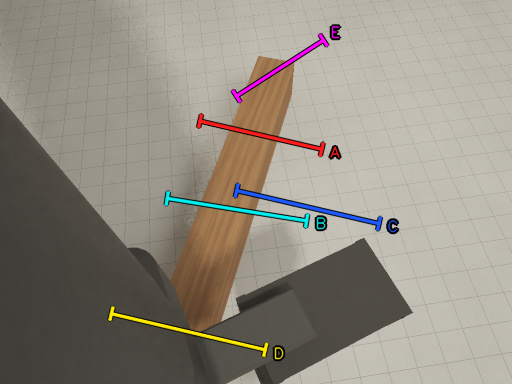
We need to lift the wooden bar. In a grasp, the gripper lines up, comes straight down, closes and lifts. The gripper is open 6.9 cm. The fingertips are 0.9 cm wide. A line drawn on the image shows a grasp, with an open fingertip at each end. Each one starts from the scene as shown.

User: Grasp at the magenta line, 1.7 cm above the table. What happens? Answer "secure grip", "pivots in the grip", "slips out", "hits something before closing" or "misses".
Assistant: slips out

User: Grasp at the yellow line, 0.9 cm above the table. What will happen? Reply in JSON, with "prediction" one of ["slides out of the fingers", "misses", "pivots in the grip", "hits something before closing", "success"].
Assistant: {"prediction": "success"}

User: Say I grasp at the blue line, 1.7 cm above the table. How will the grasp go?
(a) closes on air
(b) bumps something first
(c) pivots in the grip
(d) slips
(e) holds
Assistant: b
